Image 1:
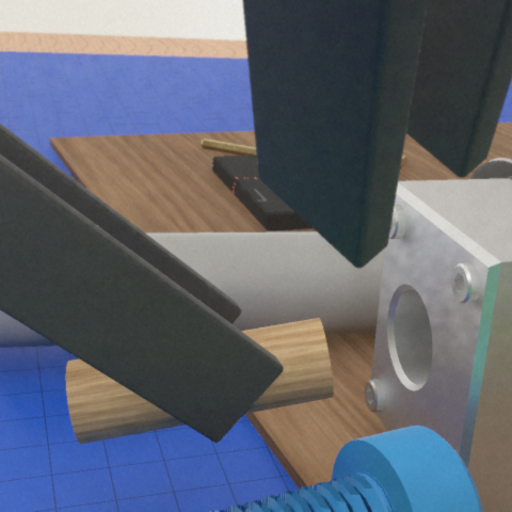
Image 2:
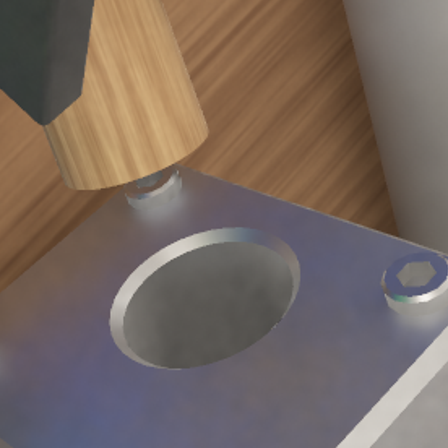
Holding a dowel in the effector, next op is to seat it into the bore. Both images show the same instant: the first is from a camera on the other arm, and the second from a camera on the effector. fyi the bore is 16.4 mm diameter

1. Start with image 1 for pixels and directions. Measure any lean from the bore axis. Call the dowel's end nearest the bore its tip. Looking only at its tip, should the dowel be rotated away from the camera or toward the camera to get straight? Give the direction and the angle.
Away from the camera, 14°
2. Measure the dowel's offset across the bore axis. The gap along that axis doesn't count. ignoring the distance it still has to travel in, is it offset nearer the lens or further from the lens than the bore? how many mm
further from the lens, 2.7 mm
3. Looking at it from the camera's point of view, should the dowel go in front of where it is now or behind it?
front
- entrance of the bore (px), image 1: (408, 337)
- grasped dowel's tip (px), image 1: (325, 357)
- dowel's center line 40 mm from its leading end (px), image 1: (82, 401)
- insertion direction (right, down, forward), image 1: [0.92, -0.05, 0.38]
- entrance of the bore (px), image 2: (202, 294)
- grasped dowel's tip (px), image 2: (135, 154)
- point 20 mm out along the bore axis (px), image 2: (123, 119)
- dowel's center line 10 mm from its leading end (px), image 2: (96, 50)
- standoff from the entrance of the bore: 14.4 mm
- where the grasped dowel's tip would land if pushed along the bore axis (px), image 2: (190, 275)
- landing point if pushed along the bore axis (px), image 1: (403, 349)
